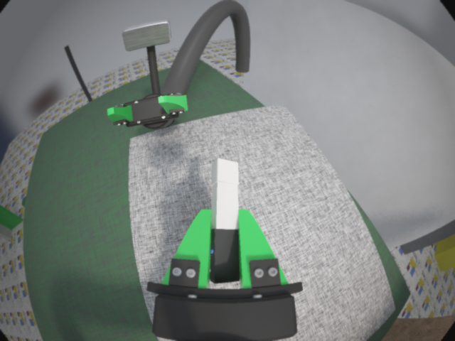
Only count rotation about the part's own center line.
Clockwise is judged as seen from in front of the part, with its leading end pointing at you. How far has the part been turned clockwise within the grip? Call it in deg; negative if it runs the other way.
-26
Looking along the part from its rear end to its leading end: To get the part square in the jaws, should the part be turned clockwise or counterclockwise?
counterclockwise
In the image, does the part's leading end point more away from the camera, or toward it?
away
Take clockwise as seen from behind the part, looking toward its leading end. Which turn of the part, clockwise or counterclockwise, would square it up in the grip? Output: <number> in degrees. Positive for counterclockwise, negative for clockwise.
26
